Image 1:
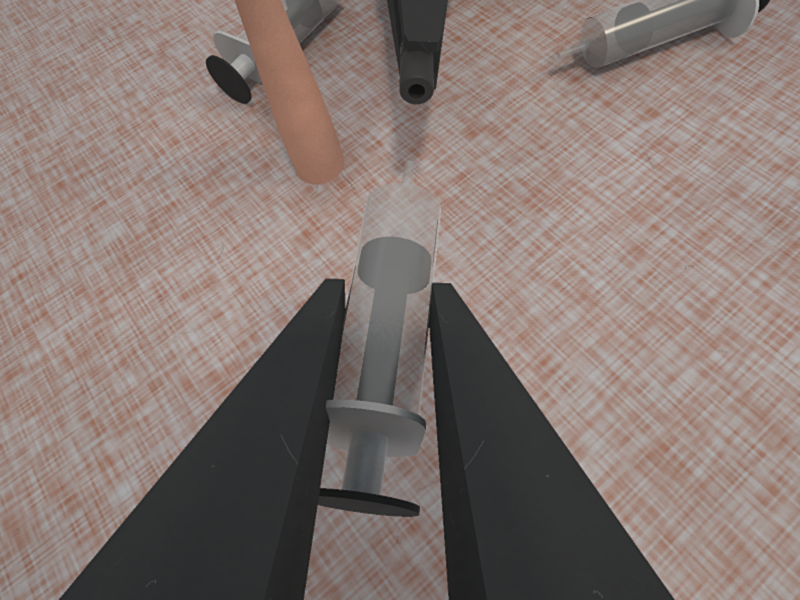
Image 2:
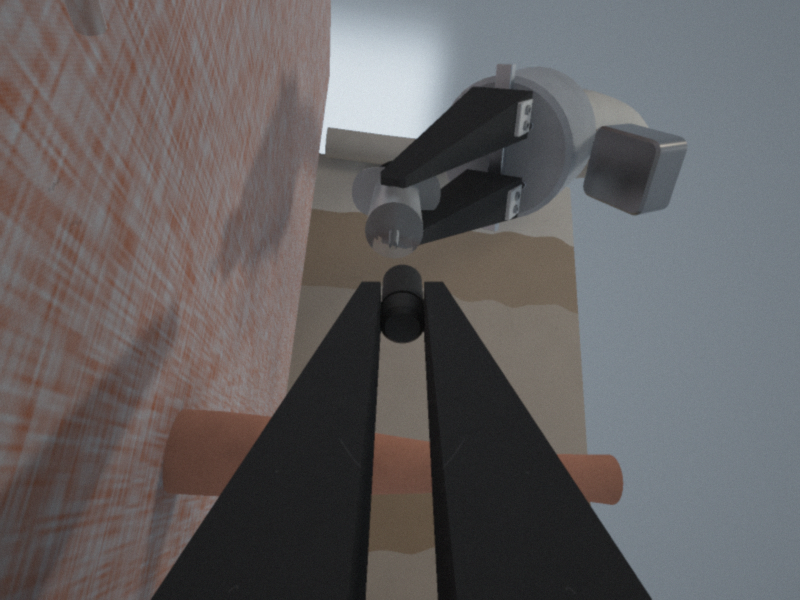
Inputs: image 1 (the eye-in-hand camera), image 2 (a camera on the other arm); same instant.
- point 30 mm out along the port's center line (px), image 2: (402, 239)
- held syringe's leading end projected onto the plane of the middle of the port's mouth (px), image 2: (391, 286)
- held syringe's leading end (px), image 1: (410, 163)
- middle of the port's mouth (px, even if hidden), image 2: (402, 281)
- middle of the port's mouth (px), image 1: (416, 91)
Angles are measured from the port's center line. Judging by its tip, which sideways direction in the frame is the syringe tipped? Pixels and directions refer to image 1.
Right
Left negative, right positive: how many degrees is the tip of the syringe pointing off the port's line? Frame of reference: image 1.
6°
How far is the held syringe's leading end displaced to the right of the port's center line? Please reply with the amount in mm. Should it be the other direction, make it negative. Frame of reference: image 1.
-2
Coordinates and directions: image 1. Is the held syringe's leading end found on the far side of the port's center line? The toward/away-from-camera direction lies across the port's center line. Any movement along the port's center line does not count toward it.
yes
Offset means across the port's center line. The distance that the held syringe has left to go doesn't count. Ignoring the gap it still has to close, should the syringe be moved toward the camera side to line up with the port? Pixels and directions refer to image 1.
Yes
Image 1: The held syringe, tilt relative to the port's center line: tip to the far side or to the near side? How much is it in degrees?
0 deg
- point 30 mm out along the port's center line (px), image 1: (416, 160)
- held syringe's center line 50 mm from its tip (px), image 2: (395, 208)
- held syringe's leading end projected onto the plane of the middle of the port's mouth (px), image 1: (411, 98)
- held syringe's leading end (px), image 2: (393, 245)
